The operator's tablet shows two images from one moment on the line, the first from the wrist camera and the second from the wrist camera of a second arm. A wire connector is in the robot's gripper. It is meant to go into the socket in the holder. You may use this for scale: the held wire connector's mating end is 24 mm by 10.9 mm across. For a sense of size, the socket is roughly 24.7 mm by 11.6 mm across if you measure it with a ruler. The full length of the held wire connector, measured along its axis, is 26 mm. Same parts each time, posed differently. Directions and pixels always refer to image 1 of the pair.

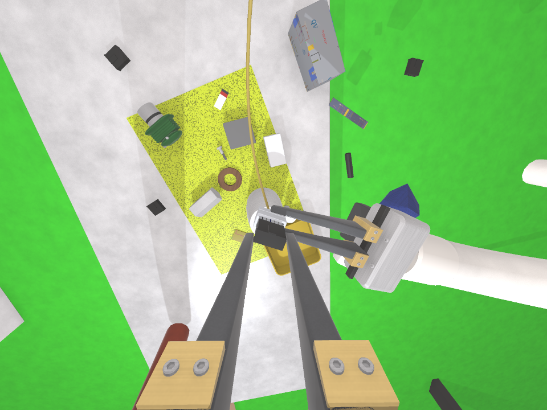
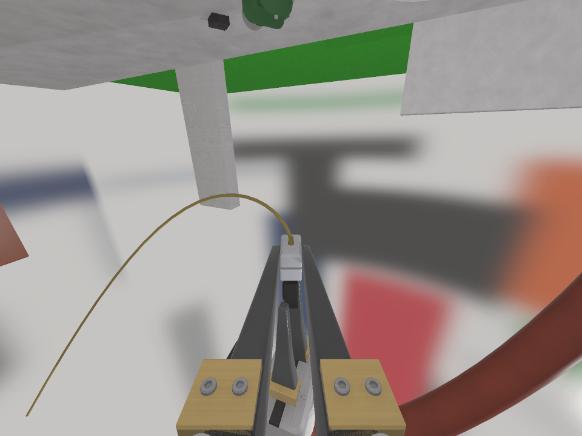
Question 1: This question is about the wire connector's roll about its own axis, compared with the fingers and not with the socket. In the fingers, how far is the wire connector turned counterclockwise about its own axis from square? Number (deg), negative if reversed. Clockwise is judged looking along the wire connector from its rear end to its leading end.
-19

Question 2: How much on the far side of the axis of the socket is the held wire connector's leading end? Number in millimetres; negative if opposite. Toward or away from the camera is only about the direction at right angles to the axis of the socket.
-0.2

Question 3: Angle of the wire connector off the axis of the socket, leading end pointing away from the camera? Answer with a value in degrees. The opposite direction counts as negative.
0

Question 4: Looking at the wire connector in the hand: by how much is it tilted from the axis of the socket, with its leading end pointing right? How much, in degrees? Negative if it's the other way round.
0

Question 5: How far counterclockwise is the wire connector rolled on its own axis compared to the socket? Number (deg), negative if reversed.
0

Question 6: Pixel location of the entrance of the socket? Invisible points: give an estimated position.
x=269, y=225

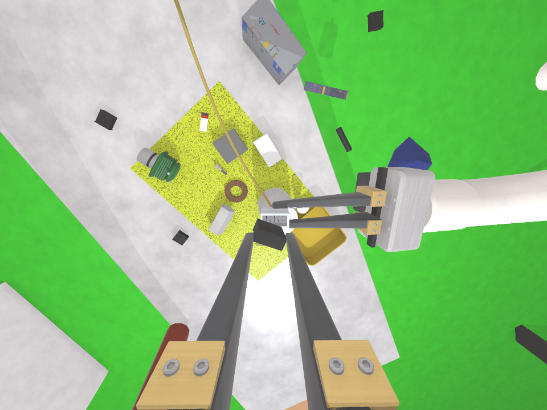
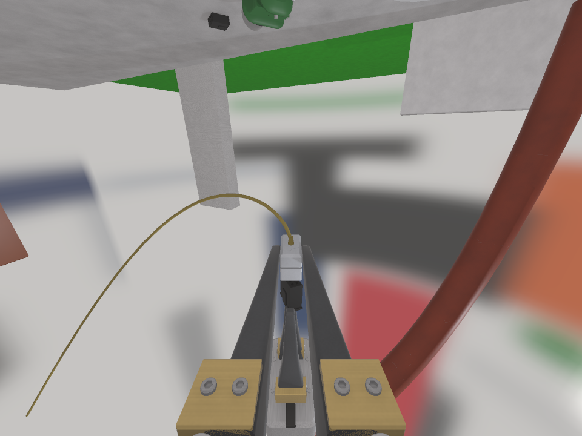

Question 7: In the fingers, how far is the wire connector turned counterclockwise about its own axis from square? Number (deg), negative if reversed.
-23

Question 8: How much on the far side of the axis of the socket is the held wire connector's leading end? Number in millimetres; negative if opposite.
-0.1

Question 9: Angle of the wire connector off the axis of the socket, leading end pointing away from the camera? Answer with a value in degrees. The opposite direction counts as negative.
1

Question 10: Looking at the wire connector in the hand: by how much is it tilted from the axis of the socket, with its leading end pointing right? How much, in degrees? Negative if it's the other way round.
-6

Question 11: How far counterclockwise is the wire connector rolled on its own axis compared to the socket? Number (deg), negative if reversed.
-23

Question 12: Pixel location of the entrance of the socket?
x=274, y=221

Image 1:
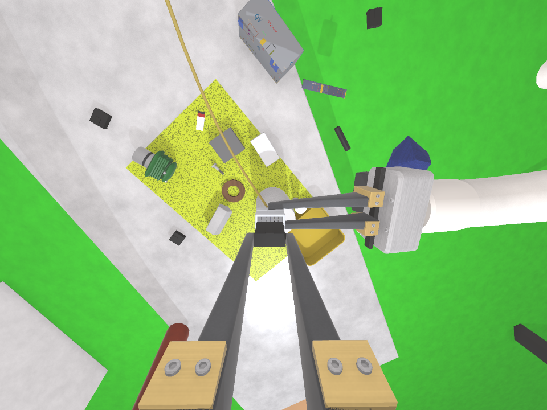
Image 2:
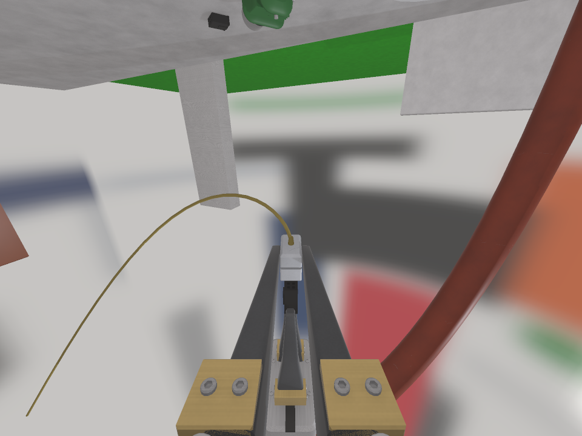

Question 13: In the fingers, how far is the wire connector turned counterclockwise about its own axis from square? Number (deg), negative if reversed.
0

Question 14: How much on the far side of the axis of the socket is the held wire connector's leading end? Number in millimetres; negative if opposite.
0.0

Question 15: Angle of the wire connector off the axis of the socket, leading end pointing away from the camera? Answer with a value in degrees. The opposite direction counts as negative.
0

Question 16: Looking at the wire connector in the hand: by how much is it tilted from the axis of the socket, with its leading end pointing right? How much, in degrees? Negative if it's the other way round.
0

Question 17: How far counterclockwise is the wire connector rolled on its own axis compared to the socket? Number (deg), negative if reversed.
0

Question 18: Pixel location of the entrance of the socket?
x=270, y=222

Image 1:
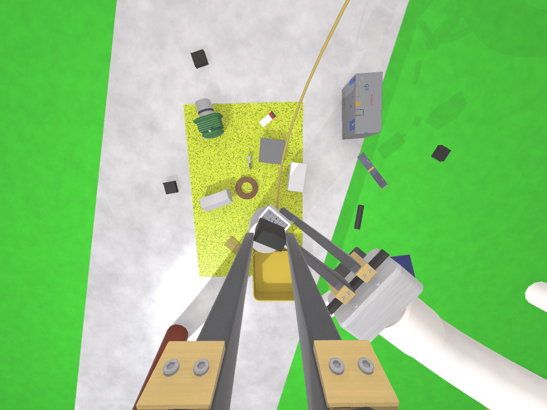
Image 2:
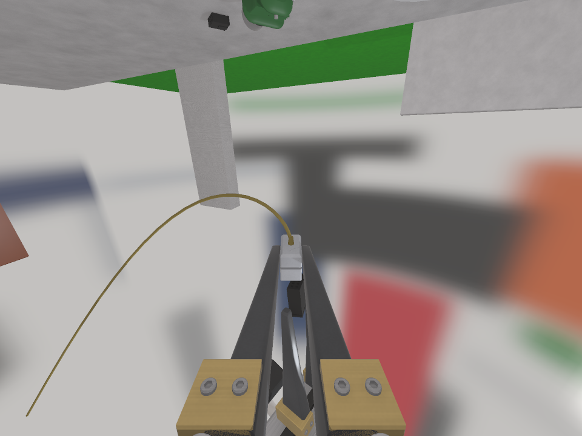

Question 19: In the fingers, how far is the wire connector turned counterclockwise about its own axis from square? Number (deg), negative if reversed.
-24

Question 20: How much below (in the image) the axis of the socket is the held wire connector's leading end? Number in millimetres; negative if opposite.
3.4

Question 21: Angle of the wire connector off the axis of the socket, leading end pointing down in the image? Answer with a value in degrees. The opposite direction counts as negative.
-11

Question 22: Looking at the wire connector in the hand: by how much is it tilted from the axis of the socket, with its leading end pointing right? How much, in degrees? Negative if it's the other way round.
-5

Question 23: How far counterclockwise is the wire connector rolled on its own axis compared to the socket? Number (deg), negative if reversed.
15

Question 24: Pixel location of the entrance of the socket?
x=274, y=221
